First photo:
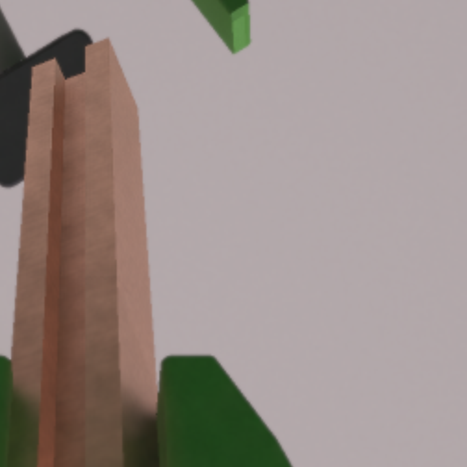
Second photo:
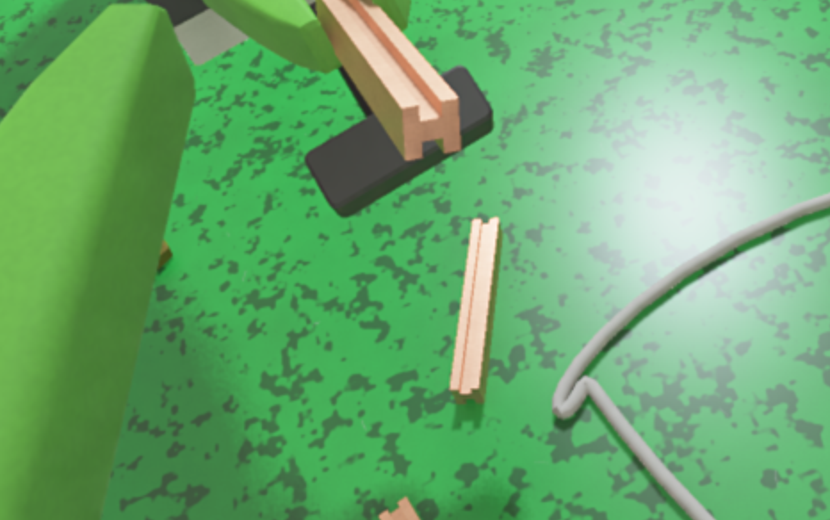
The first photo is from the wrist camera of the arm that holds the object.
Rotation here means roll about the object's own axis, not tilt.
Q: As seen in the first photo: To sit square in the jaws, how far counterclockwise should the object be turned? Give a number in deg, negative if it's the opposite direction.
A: -22
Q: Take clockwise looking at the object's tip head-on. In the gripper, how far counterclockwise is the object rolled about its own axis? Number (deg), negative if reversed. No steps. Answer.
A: -22
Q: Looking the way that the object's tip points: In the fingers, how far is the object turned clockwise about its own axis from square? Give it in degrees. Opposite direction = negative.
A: -22
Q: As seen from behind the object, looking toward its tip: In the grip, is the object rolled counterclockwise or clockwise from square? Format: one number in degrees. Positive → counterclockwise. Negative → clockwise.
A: 22
